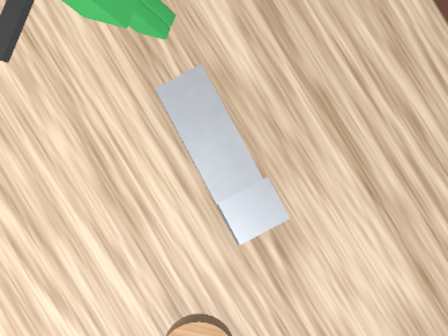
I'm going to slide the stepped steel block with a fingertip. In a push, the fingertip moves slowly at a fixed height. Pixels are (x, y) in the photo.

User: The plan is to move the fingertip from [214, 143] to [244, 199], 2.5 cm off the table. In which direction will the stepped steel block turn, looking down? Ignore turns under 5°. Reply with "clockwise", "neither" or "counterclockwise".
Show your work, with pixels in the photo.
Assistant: In the photo, it goes mostly down.
The center of mass is at [230, 174].
The push's line passes through the center of mass.
Pushing down, through the center of mass, slides it with almost no turn.
Answer: neither
